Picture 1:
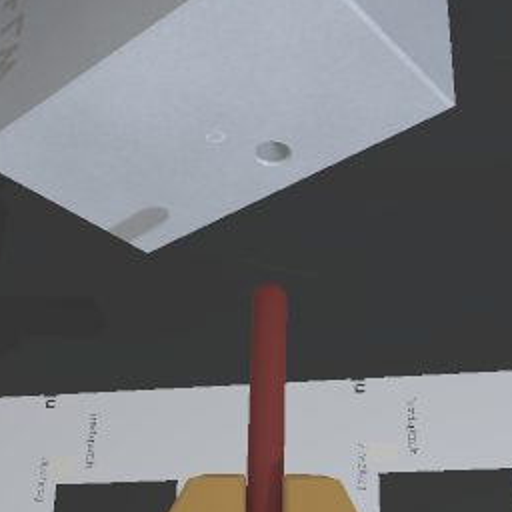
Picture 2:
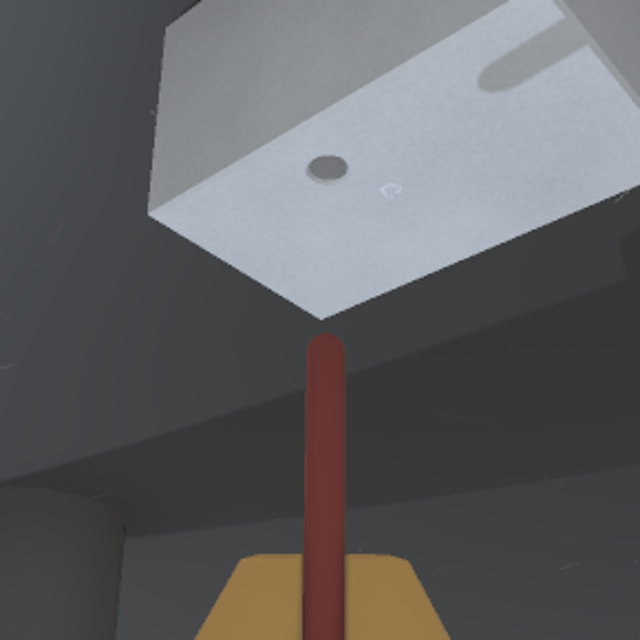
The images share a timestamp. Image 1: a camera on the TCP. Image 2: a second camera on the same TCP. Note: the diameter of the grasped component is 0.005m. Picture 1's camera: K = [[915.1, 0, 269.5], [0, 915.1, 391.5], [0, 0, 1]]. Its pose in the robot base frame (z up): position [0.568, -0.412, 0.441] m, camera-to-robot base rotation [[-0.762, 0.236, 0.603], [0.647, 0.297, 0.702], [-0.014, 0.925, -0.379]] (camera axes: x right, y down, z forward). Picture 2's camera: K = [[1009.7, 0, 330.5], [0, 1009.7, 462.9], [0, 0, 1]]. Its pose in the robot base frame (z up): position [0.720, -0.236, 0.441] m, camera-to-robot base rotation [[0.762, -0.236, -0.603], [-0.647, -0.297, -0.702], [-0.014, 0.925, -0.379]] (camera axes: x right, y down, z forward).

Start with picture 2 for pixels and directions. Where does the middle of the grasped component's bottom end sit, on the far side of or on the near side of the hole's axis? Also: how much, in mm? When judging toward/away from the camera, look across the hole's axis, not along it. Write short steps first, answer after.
Picture 2: leading end at [326, 336], hole at [328, 170]
Picture 1: leading end at [270, 285], hole at [272, 154]
Let g be the gap along the axis, d the offset away from picture 2's camera, and s the offset to the right in picture 2
s ≈ 0.1 mm
In picture 2 it looks 20.6 mm out along the axis: 0.78 g + 0.62 d = 20.6
In picture 1 it looks 18.5 mm out along the axis: 0.8 g - 0.6 d = 18.5
Solving: g = 24.7 mm, d = 2.1 mm
Final answer: 2.1 mm to the far side

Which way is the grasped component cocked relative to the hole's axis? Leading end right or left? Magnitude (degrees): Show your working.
Leading end at [326, 336]
30 mm back along its center line: [324, 558]
If it were straight, that would be at [322, 558]
The difference has a component of 1.9 px right
At about 8.46 px/mm, that's 1.9 / 8.46 = 0.2 mm
Its tail end leans asin(0.2 / 30) = 0° that way
Final answer: 0°

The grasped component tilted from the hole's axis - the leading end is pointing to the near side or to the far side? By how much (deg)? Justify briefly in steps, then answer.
If it were straight, the grasped component would be seen about 61° from end-on
It's seen about 61° from end-on
Its tail end leans 61 - 61 = 0°
Final answer: 0°

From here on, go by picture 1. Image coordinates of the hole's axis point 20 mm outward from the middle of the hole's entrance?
[270, 264]

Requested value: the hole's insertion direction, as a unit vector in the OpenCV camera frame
[0.01, -0.93, 0.38]

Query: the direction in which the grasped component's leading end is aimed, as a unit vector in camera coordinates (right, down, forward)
[0.02, -0.93, 0.38]

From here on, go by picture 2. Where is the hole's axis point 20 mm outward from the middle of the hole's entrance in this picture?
[326, 296]

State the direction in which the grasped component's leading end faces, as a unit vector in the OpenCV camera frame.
[0.01, -0.93, 0.38]

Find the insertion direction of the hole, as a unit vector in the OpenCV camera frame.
[0.01, -0.93, 0.38]

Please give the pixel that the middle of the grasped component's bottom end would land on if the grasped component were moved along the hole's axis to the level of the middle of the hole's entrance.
[329, 180]

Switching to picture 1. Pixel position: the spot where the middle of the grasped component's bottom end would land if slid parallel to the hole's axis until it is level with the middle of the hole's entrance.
[272, 145]
